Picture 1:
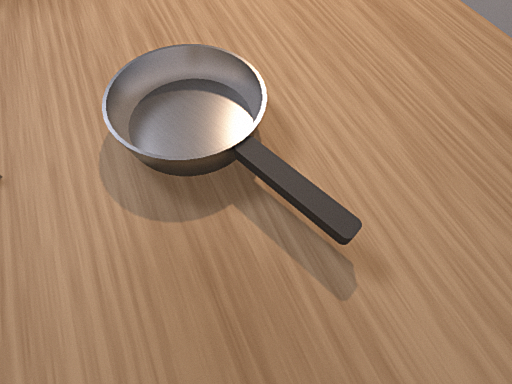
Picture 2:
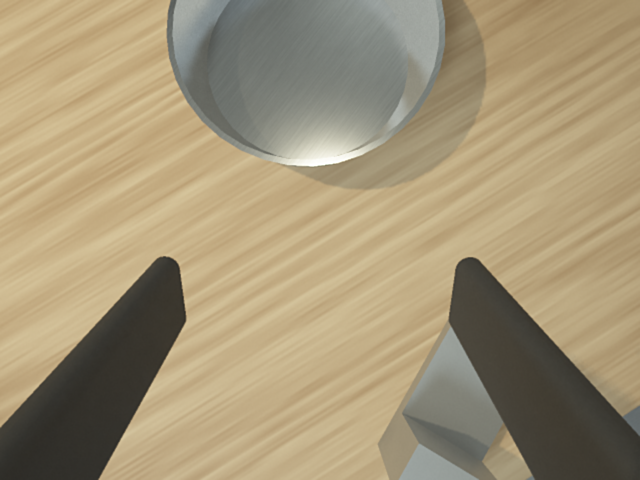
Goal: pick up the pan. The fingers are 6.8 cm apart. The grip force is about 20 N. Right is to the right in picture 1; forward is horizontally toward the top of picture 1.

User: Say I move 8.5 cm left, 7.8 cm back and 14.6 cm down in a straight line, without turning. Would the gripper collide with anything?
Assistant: Yes.
